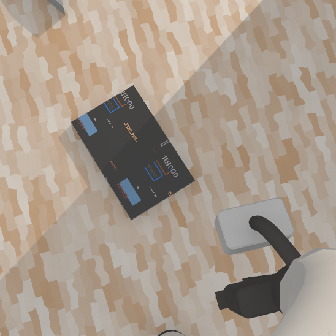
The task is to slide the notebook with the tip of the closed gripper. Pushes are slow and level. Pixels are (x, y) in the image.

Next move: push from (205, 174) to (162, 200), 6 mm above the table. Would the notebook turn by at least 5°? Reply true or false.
true
